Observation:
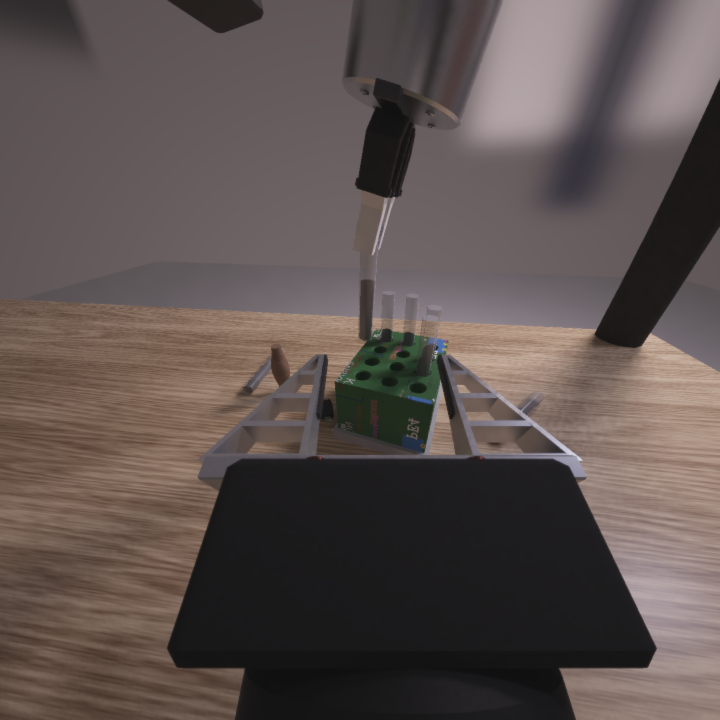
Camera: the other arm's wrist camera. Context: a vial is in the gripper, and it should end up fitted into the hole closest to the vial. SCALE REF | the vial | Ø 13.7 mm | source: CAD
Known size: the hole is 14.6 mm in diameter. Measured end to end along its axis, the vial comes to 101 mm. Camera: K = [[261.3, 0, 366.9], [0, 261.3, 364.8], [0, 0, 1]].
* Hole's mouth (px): (371, 361)
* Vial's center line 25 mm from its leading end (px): (366, 315)
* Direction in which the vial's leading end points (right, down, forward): [-0.04, 0.79, 0.62]
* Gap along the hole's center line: 25.9 mm
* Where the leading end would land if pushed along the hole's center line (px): (365, 360)

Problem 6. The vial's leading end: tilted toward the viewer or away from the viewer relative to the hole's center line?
Away

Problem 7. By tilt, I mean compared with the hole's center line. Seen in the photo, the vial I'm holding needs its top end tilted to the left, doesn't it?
Yes

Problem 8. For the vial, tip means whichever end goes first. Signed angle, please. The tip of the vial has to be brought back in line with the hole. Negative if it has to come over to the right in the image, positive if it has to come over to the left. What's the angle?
-2°
